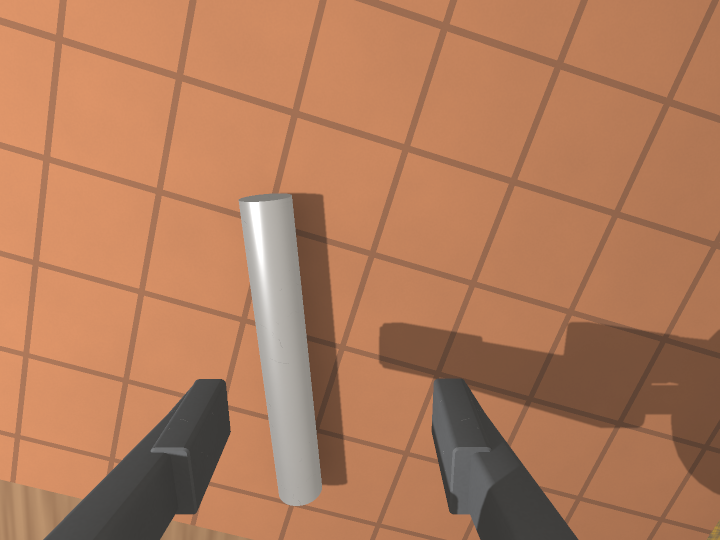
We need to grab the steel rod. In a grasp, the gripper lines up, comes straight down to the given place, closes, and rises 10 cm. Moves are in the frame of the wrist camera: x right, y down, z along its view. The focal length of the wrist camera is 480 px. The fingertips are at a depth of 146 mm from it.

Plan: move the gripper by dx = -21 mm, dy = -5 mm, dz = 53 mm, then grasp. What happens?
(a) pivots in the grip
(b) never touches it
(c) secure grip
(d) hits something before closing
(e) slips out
e

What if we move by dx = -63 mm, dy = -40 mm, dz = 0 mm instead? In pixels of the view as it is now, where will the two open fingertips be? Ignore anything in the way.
(21, 275) and (224, 274)

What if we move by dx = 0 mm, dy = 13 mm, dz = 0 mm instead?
(228, 450) and (432, 449)
